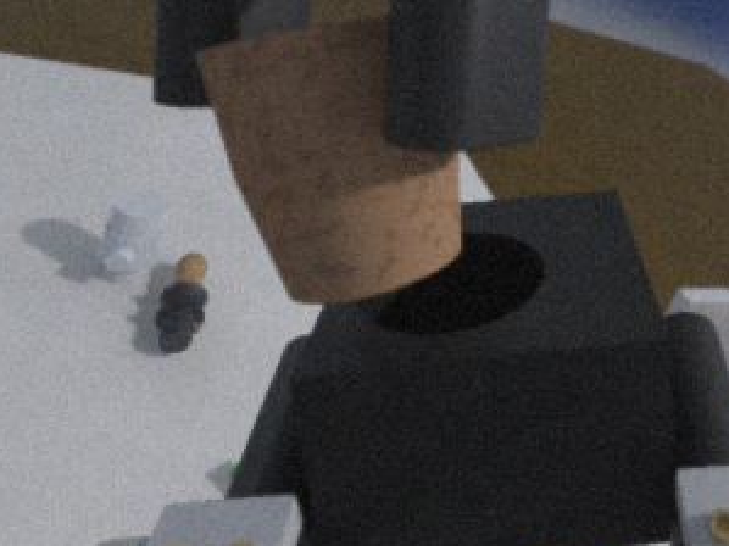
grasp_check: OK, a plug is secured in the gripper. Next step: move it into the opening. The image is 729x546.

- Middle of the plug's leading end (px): [377, 266]
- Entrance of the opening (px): [452, 277]
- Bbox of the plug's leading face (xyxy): [288, 236, 461, 304]
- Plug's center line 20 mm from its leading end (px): [346, 125]
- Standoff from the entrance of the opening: 9.6 mm
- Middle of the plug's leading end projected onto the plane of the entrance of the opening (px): [386, 327]
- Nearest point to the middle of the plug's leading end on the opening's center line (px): [446, 222]

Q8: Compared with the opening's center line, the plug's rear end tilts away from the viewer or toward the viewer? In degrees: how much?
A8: 12° away

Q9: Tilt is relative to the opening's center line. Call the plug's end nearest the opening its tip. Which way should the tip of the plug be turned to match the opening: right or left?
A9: Left

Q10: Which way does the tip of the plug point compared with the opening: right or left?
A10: Right

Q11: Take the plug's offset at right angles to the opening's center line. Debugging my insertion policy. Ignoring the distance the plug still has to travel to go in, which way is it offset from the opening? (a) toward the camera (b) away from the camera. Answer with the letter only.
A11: a

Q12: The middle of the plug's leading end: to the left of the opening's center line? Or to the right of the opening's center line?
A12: Left

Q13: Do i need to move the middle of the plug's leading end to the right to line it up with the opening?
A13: Yes
